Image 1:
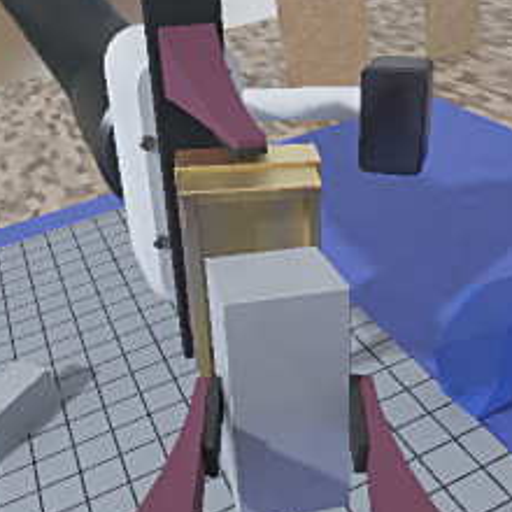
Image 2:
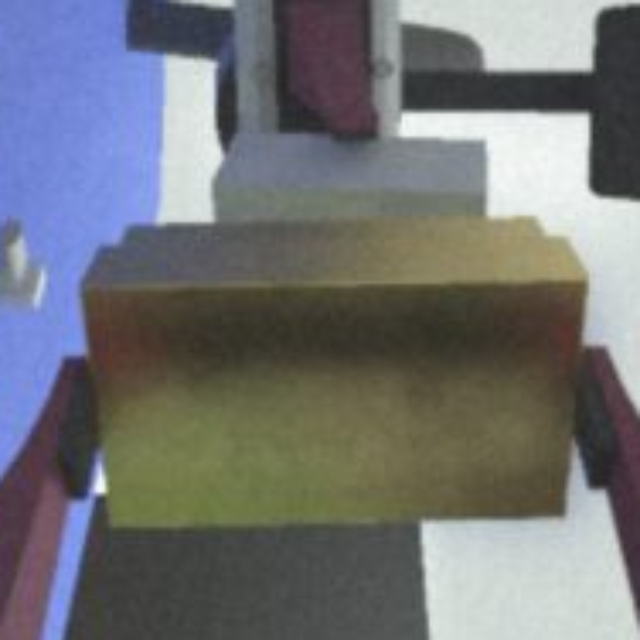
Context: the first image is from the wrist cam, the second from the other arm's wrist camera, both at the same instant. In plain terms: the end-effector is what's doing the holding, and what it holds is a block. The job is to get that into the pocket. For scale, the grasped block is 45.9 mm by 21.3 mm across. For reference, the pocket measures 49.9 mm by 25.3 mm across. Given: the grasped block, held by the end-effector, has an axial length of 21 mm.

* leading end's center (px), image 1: (267, 358)
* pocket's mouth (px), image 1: (257, 297)
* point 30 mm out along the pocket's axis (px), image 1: (268, 373)
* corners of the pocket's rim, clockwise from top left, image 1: (195, 204), (309, 197), (308, 374), (212, 383)
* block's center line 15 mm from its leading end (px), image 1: (283, 396)
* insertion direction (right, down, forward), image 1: [-0.13, -0.52, 0.84]
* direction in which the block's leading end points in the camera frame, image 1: [-0.25, -0.39, 0.88]
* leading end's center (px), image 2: (348, 244)
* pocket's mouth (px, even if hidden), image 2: (334, 320)
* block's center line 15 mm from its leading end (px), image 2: (357, 203)
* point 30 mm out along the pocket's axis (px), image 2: (332, 241)
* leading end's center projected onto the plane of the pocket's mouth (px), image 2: (352, 320)
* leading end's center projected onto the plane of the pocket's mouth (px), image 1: (256, 288)

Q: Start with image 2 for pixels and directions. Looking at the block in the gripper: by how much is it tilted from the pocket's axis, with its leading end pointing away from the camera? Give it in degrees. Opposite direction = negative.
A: 7

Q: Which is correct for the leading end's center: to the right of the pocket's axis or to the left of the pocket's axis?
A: right

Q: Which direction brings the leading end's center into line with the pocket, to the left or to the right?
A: left

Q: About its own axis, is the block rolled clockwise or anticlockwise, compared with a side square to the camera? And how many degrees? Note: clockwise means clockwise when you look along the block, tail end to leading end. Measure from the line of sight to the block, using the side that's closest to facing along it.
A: 12° clockwise

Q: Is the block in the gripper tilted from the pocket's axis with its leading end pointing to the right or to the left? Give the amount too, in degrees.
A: 8° left

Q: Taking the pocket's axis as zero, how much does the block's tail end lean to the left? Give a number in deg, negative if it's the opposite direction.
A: -8
